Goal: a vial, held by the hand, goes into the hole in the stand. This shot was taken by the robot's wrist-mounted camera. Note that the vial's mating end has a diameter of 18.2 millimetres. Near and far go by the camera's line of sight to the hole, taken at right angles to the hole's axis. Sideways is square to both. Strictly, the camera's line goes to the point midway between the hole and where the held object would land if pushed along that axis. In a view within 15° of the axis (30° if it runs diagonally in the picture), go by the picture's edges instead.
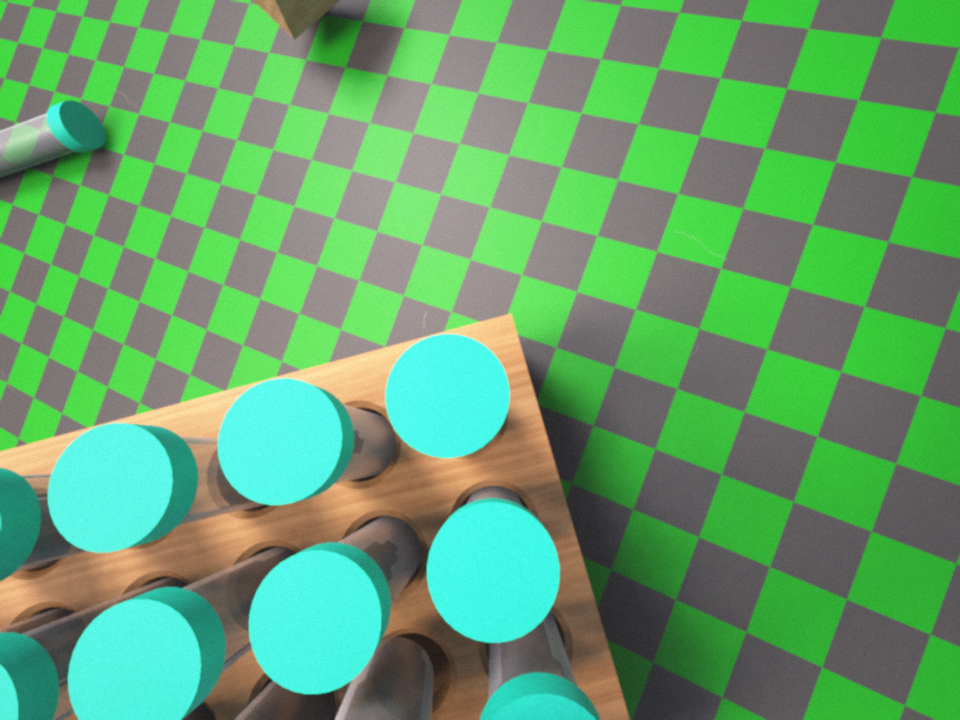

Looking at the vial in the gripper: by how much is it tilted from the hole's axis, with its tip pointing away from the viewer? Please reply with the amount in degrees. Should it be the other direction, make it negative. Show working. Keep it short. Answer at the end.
If it were straight, the vial would be seen about 24° from end-on
It's seen about 22° from end-on
Its back end leans 24 - 22 = 2° toward the viewer, so its tip points away from the viewer
=> 2
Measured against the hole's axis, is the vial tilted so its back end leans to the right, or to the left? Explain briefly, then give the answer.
Tip at [395, 677]
10 mm back along its center line: [390, 697]
If it were straight, that would be at [385, 697]
The difference has a component of 3.9 px to the right
At about 4.68 px/mm, that's 3.9 / 4.68 = 0.8 mm
Its back end leans asin(0.8 / 10) = 5° that way, so its tip points to the left
=> right
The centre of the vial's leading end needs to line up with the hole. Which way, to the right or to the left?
right
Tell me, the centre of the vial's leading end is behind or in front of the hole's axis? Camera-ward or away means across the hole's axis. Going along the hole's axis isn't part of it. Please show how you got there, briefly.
Tip at [395, 677], hole at [410, 678]
Gap along the axis ≈ 9.5 mm
Pushed straight in, it lands at [402, 660]
Its miss has a component of 13.0 px toward the viewer
Scale that way ≈ 4.29 px/mm
Offset = 13.0 / 4.29 = 3.0 mm
=> in front
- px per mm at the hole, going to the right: 4.0
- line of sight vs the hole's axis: 24°
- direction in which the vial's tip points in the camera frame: [-0.06, 0.18, 0.98]
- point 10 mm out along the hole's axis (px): [402, 698]
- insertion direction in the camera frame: [0.03, 0.18, 0.98]
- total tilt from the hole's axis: 5°
